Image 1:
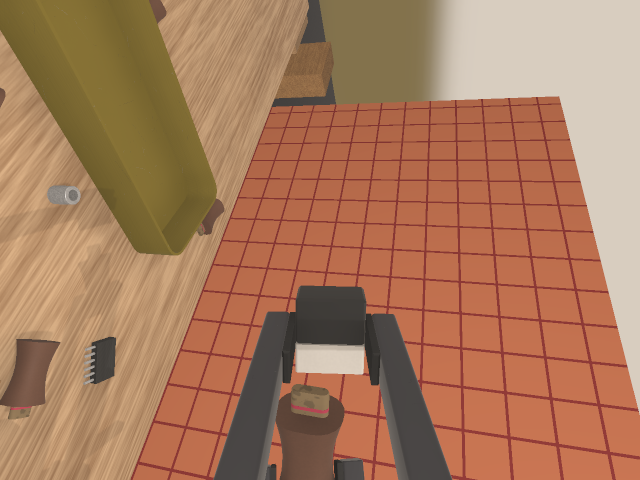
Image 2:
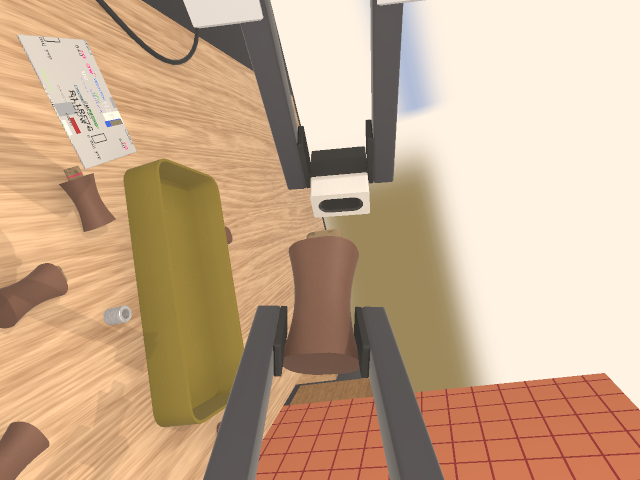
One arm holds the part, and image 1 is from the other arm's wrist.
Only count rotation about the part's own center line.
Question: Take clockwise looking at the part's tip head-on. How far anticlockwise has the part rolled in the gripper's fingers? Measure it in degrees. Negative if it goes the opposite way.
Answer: -18.1
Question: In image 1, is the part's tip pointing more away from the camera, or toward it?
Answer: Toward
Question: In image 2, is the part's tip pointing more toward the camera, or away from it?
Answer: Away
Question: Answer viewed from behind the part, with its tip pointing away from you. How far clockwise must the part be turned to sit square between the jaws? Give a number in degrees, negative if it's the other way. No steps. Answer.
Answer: 18.1
